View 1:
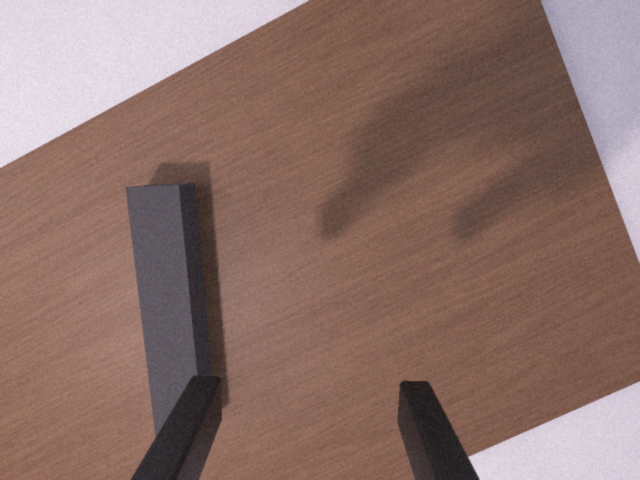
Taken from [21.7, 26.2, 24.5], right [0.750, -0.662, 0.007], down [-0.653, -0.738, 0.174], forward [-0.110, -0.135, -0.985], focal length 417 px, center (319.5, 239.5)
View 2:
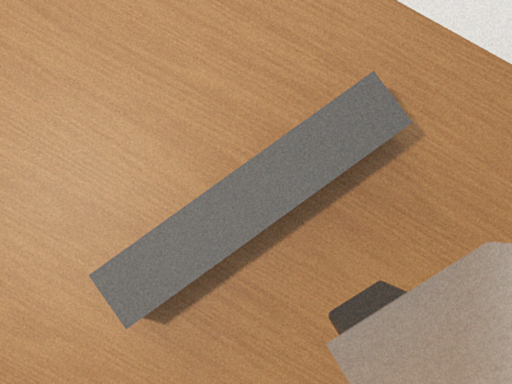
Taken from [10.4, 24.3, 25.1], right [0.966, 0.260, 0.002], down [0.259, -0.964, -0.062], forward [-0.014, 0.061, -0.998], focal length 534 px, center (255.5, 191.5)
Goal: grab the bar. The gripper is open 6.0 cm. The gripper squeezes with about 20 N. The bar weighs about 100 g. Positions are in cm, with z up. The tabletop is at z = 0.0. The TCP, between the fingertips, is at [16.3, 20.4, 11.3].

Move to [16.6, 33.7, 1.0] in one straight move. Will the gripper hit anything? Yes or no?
No

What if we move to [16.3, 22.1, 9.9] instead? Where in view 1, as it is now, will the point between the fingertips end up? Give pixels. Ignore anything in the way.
[281, 347]

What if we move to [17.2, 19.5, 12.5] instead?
[349, 422]

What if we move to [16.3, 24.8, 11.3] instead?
[222, 308]
